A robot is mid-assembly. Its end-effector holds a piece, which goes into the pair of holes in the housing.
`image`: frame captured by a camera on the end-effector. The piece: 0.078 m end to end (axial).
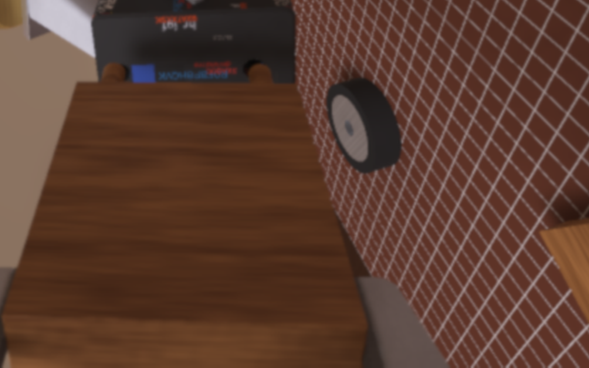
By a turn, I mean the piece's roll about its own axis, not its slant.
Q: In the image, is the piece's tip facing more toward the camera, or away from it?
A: Away
